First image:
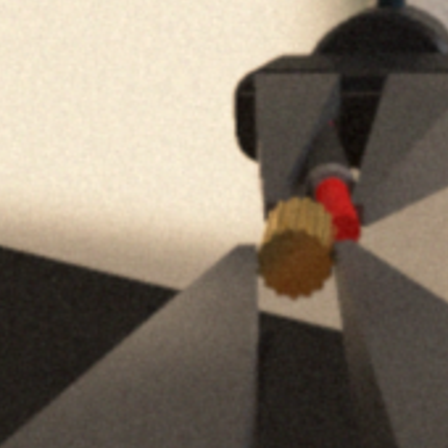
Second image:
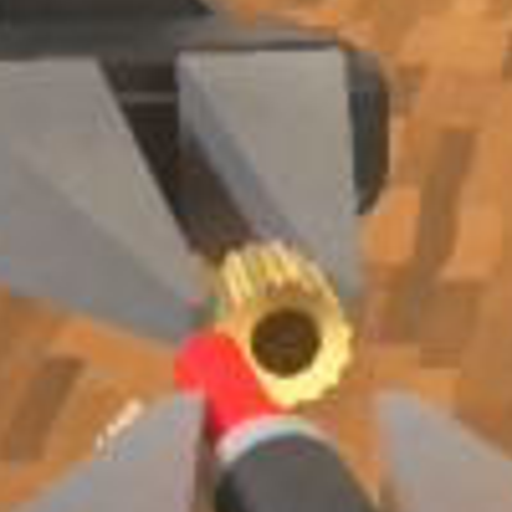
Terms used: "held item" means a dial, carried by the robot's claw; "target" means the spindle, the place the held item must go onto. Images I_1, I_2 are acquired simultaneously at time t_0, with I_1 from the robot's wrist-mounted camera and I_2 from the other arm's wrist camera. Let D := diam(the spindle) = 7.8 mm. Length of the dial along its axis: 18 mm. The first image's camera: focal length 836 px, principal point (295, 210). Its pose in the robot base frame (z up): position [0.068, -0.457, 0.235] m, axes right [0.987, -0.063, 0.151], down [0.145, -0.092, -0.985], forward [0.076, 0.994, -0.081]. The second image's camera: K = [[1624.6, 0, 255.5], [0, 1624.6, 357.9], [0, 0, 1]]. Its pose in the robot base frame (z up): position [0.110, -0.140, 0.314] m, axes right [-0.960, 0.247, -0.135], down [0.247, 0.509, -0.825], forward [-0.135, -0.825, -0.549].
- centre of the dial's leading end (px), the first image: (300, 230)
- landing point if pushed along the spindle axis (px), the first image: (300, 228)
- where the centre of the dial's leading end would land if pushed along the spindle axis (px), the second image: (288, 347)
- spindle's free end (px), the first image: (342, 232)
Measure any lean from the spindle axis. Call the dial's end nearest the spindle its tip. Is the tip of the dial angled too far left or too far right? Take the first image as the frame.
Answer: Too far right
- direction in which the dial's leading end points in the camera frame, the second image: [0.12, 0.30, -0.95]
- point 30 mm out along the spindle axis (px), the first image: (357, 286)
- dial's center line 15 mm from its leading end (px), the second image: (268, 306)
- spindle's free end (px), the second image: (208, 364)
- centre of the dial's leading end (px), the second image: (285, 343)
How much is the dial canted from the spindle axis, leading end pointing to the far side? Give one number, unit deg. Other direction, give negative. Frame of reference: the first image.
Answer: -1
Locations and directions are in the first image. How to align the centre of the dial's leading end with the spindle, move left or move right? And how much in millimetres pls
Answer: right, 8.5 mm
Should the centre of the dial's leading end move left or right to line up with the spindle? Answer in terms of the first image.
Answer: right
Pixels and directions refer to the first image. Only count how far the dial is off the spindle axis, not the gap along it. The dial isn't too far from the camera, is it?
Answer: No, it isn't.
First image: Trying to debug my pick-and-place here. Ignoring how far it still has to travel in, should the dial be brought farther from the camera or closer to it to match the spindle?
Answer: Farther
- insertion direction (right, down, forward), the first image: [-0.03, -0.29, 0.96]
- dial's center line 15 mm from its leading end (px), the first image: (295, 258)
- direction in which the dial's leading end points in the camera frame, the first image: [0.07, -0.33, 0.94]
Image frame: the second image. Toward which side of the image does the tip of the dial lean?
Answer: Left
